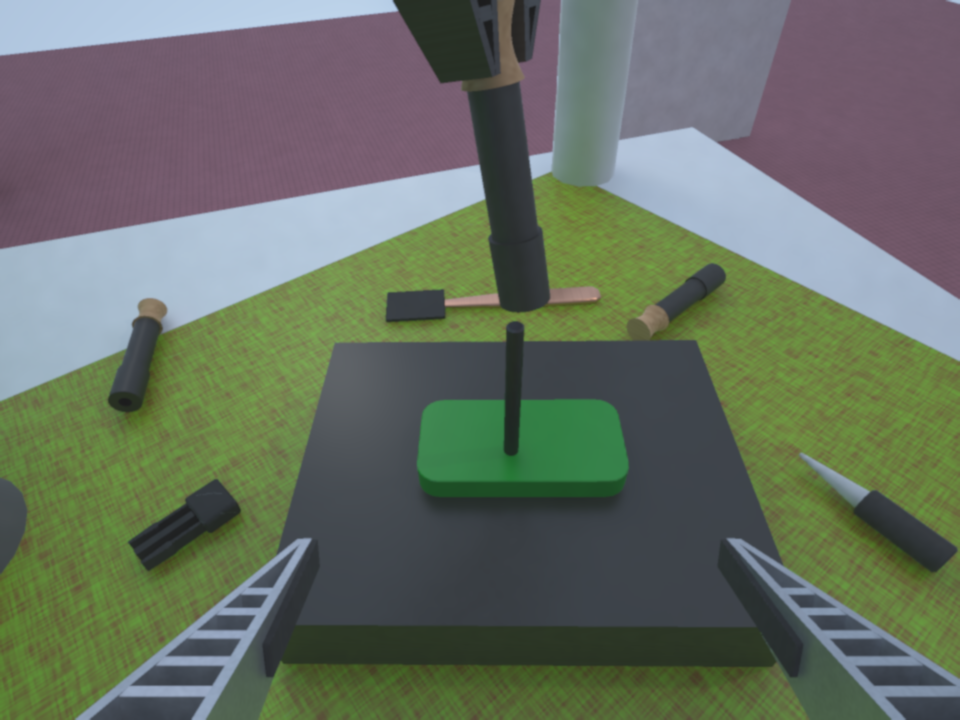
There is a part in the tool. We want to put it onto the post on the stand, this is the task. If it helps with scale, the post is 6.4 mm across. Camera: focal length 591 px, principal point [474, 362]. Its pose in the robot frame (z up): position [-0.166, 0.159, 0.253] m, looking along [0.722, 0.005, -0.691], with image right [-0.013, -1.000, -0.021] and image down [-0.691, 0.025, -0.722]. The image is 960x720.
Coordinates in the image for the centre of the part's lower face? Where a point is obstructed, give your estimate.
[525, 300]
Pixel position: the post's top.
[515, 325]
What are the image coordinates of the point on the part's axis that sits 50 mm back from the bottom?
[502, 149]
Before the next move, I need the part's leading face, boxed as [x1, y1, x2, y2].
[499, 288, 550, 313]
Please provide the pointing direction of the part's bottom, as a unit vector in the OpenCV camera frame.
[0.18, 0.83, 0.53]
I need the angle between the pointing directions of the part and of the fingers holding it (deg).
0°
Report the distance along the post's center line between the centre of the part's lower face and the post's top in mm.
9.1 mm
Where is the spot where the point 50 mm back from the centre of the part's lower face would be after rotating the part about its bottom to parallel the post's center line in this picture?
[531, 158]
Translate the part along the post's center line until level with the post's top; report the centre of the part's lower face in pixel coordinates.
[524, 321]
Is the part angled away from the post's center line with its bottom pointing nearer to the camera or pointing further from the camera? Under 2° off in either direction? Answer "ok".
nearer
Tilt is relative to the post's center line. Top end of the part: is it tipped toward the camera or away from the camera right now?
away
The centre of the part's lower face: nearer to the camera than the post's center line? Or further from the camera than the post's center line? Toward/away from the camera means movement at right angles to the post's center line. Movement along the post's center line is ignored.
further
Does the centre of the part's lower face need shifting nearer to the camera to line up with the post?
yes
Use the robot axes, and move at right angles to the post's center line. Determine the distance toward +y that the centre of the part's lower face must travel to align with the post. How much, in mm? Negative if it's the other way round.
3.1
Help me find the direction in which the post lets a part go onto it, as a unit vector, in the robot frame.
[0.00, 0.00, -1.00]
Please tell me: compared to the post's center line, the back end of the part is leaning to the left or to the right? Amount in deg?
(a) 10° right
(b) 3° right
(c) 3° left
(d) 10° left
d
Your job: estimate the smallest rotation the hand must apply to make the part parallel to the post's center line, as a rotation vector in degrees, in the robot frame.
[9, -11, 0]
